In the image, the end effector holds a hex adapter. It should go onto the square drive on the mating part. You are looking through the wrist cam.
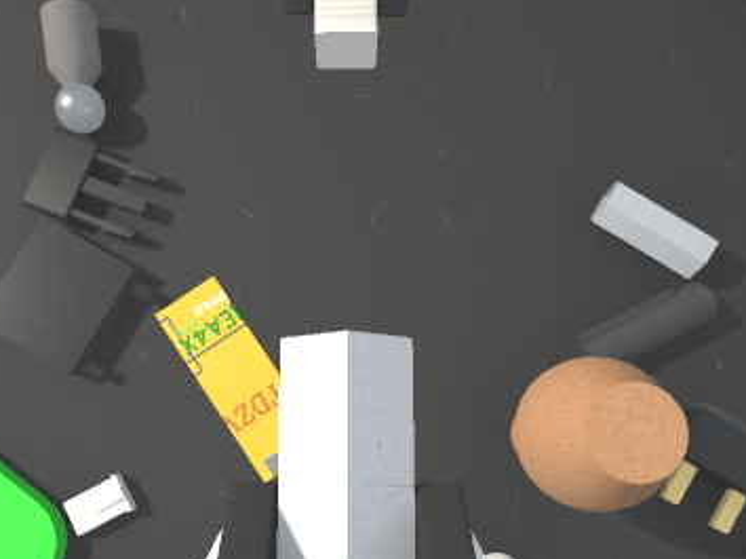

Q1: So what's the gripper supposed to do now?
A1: It's lined up and straight, so slide it straight on.
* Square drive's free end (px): (346, 51)
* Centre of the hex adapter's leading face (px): (346, 343)
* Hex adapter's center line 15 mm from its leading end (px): (346, 447)
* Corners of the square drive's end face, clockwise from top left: (314, 32), (378, 31), (375, 68), (317, 68)
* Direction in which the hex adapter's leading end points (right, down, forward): [0.00, -0.99, 0.15]
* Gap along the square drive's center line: 46.5 mm
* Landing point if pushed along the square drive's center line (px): (346, 50)
